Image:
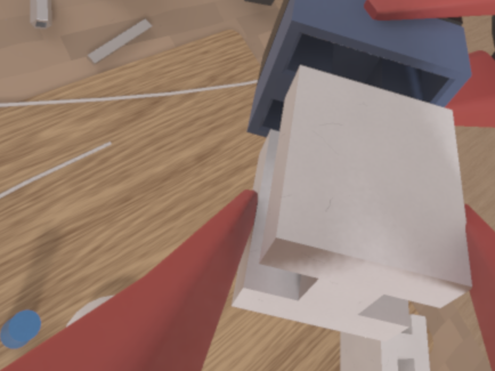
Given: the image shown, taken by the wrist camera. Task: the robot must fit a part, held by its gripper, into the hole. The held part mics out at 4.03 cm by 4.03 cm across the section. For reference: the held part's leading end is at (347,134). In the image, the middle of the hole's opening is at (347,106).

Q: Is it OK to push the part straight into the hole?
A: Yes. It's lined up and straight, so guide it straight in.
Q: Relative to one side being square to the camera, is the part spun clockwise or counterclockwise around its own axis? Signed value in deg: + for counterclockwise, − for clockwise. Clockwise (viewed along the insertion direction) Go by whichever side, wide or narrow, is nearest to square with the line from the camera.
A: -20
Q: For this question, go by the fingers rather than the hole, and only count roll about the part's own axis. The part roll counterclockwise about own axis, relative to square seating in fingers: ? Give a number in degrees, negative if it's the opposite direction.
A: -21
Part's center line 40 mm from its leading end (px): (340,273)
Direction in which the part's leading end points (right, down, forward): [0.13, -0.75, 0.65]
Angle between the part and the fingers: 35°
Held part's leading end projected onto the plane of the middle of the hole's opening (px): (348,106)
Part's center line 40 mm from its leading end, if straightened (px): (340,273)
